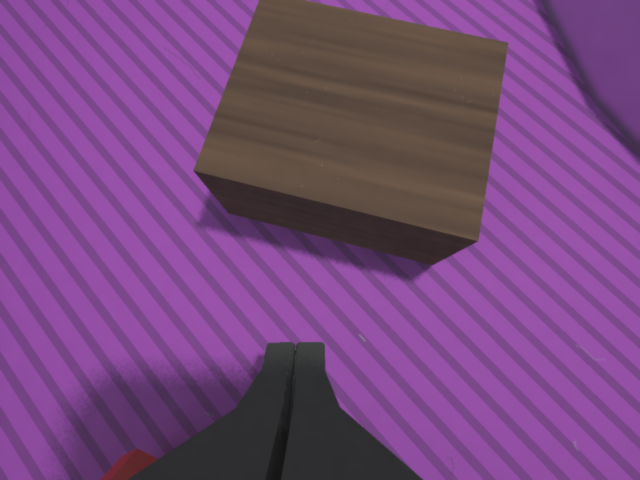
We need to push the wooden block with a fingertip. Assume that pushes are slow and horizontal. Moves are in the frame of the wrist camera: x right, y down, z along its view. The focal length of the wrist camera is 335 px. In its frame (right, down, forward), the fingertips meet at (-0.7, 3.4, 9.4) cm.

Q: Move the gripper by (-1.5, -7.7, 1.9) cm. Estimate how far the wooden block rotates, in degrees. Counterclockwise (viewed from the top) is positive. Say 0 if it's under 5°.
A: -35

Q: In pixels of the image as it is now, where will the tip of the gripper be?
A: (255, 115)

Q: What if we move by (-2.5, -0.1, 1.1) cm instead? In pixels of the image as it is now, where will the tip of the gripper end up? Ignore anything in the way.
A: (220, 344)

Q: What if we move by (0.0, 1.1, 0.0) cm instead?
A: (296, 400)
